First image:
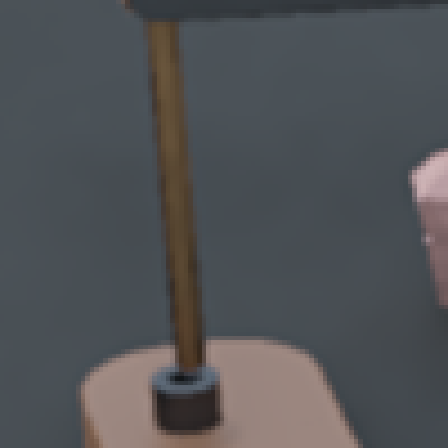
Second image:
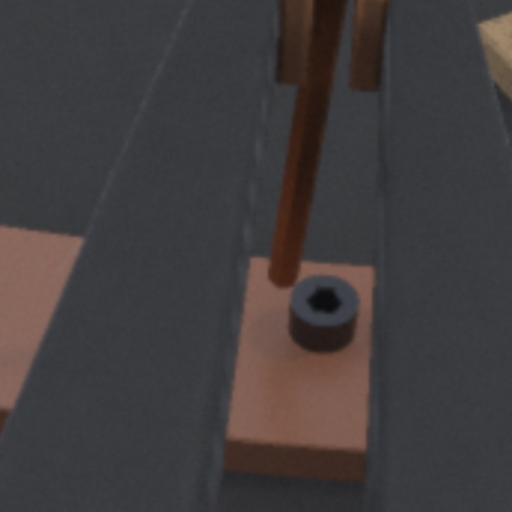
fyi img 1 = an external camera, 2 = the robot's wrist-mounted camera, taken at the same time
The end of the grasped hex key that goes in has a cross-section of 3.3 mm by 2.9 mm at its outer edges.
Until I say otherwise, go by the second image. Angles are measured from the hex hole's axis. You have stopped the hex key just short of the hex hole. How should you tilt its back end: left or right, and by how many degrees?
Left, 4°

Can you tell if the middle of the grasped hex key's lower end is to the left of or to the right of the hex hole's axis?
left

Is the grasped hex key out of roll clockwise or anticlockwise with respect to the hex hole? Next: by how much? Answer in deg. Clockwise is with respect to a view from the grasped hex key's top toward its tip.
Can't tell exactly from this view: probably between 2° anticlockwise and 32° anticlockwise. I'd look again from closer, or from another side.
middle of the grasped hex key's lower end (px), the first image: [191, 366]
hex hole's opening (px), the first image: [184, 377]
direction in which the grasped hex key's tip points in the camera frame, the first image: [0.04, 0.89, 0.45]
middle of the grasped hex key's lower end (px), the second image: [282, 278]
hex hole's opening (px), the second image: [324, 299]
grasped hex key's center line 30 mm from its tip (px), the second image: [318, 68]
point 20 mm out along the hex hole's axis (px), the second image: [337, 169]
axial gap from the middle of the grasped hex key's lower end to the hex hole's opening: 3 mm
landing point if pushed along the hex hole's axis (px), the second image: [281, 297]
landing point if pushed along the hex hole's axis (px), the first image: [193, 394]

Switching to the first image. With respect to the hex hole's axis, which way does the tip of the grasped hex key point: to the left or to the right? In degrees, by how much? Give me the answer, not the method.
0°
